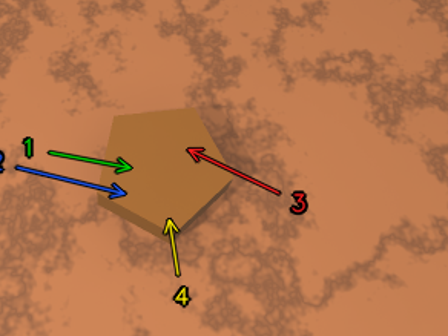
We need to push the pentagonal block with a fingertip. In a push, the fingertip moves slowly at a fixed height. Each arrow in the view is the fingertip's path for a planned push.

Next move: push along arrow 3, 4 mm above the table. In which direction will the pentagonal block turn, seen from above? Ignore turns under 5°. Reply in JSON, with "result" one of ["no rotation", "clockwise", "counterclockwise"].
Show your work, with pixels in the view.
The push goes from (278, 193) to (189, 149).
In the view, it goes mostly left.
The center of mass is at (161, 170). Projected to the push's height, it's at (160, 174).
The push's line passes above the center of mass.
Pushing left, above the center of mass, turns it counterclockwise.
Answer: {"result": "counterclockwise"}
